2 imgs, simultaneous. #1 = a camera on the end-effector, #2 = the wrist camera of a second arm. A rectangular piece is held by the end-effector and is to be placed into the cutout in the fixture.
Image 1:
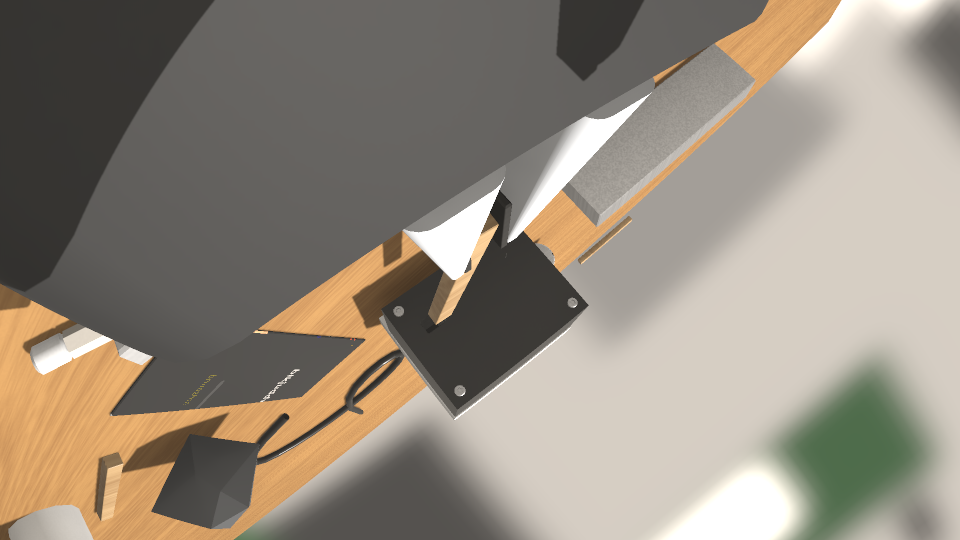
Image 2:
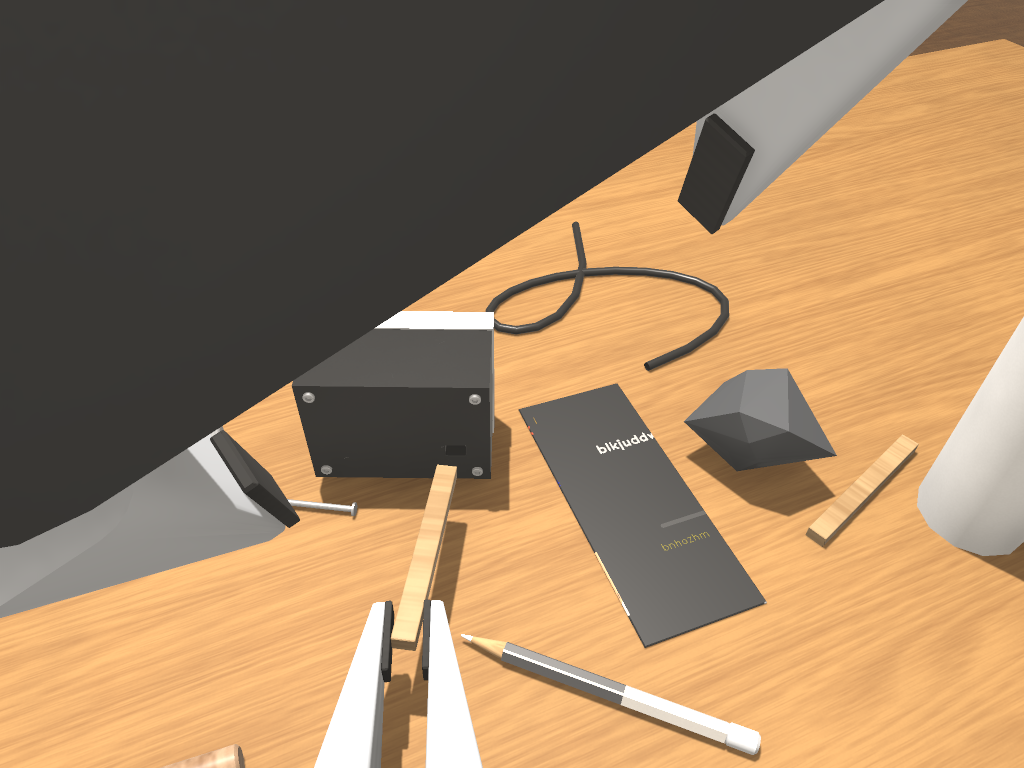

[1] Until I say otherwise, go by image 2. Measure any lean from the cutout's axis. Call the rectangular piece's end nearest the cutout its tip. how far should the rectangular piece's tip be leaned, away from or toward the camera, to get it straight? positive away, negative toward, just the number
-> -4°
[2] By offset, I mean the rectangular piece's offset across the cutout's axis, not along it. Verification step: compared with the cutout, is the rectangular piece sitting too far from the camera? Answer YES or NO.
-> NO
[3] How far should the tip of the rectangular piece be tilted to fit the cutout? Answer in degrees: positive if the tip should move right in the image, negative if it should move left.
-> -7°
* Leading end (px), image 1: (439, 314)
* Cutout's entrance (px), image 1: (432, 322)
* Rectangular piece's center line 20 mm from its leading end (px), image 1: (447, 297)
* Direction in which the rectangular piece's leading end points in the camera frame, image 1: [-0.21, 0.39, 0.90]
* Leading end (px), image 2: (447, 470)
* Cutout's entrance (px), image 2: (455, 450)
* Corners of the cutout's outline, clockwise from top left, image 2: (444, 445), (465, 445), (466, 455), (445, 455)
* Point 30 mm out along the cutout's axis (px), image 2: (450, 511)
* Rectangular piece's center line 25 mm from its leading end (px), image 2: (434, 519)
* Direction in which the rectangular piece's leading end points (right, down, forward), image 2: [0.12, -0.63, 0.77]
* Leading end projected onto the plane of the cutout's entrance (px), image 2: (449, 447)
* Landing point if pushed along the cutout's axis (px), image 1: (439, 322)
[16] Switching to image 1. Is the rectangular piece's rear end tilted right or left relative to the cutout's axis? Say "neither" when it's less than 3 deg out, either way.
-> Right
